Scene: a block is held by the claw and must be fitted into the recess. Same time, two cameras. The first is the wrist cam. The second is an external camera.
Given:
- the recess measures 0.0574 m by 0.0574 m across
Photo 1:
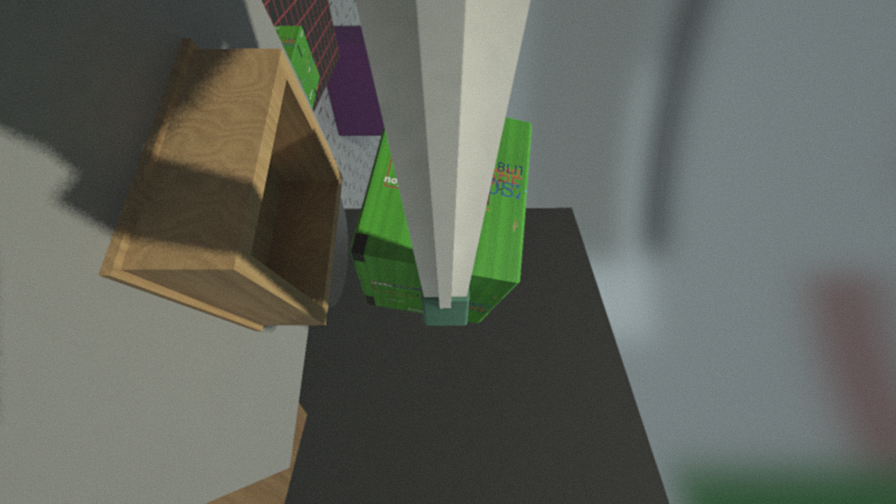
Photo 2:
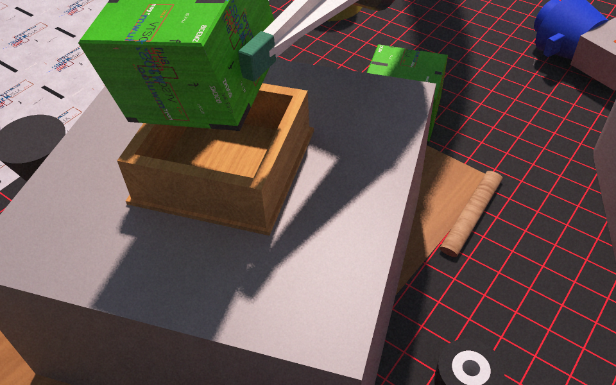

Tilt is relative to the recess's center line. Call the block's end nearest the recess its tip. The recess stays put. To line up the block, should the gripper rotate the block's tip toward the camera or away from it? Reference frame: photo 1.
Rotate the tip 1.9° away from the camera.

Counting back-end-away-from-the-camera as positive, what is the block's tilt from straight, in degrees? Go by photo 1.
1.9 degrees

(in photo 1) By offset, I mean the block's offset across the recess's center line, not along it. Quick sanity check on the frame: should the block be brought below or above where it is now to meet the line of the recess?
Above

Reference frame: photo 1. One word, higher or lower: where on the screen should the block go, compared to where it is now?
higher

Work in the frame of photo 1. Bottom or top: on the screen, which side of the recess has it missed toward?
bottom

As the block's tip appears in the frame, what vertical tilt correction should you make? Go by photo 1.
Tip tilted down

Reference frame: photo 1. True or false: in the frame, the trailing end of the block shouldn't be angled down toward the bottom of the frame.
True

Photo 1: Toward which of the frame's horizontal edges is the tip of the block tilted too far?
Toward the top edge
